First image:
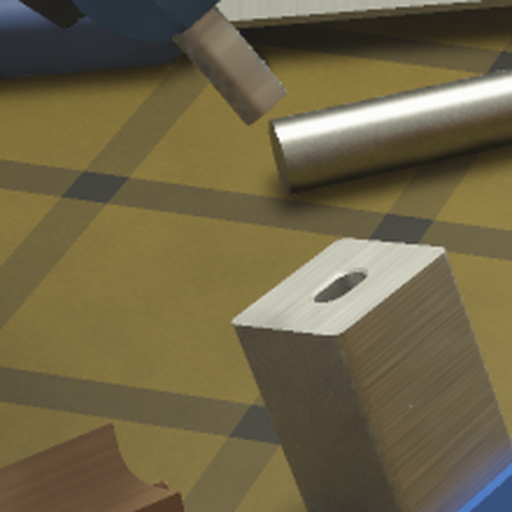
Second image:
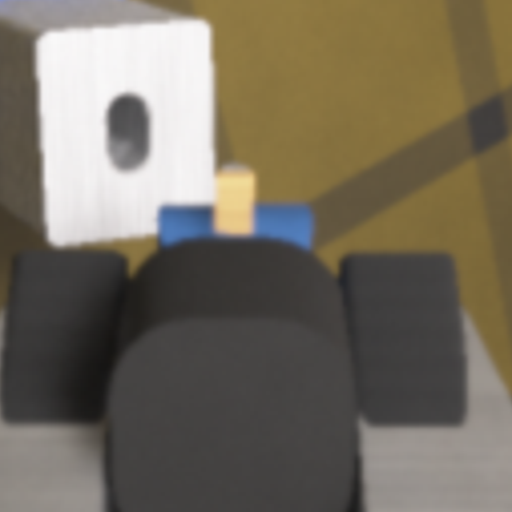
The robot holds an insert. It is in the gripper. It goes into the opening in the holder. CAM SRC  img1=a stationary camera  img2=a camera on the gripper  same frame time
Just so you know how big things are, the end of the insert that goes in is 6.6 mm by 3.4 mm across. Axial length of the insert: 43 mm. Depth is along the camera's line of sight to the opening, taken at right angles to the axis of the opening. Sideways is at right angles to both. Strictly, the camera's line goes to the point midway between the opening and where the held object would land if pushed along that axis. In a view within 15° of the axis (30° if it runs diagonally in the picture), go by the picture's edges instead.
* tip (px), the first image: (267, 108)
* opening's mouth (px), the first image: (339, 285)
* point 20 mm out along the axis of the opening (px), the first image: (281, 131)
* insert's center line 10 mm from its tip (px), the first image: (207, 37)
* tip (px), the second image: (234, 199)
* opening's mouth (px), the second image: (129, 133)
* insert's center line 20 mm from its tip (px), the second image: (233, 292)
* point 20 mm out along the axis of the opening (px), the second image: (207, 174)
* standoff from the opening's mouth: 23.6 mm
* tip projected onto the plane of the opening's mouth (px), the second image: (138, 148)
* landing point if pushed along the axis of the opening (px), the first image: (336, 292)
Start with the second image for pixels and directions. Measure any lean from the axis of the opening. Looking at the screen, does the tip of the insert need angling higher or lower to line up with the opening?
Lower
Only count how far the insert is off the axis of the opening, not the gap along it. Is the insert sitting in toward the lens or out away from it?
out
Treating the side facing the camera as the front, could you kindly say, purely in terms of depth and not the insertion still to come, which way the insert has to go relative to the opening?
Toward the front
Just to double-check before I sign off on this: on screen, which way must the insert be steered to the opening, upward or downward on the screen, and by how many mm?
Upward, 0.8 mm
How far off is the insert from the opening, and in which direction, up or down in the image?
0.8 mm down
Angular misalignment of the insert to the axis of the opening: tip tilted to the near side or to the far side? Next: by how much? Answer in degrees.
far side, 16.9°
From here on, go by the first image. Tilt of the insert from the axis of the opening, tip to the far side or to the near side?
near side
